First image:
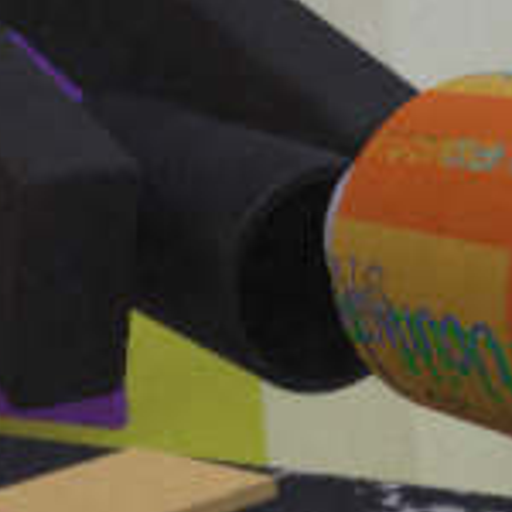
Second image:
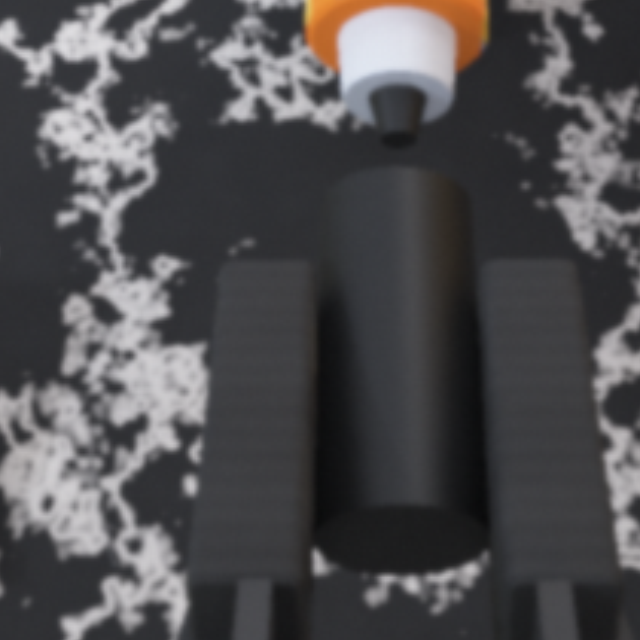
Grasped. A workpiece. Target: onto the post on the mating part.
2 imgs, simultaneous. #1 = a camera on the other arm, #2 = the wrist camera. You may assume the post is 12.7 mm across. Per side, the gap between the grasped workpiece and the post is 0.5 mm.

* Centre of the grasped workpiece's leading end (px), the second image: (395, 207)
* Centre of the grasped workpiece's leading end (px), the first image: (329, 279)
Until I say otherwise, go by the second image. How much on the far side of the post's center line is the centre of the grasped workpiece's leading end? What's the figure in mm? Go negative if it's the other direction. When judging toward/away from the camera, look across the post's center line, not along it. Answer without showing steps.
5
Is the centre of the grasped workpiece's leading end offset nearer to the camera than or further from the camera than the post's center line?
Further
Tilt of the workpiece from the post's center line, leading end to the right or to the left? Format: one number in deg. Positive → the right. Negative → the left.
0
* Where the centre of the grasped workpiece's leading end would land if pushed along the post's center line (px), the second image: (395, 161)
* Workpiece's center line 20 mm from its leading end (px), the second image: (399, 387)
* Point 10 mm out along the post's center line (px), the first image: (286, 206)
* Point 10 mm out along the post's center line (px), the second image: (399, 227)
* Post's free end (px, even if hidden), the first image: (364, 222)
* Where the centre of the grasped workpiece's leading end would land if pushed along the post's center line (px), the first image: (374, 291)
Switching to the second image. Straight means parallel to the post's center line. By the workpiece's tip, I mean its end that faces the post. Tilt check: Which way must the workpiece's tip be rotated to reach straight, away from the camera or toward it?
The tip must be rotated 5° toward the camera.
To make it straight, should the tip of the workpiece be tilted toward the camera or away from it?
The tip should be tilted 5° toward the camera.
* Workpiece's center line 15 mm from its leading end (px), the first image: (222, 234)
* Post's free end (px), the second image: (398, 139)
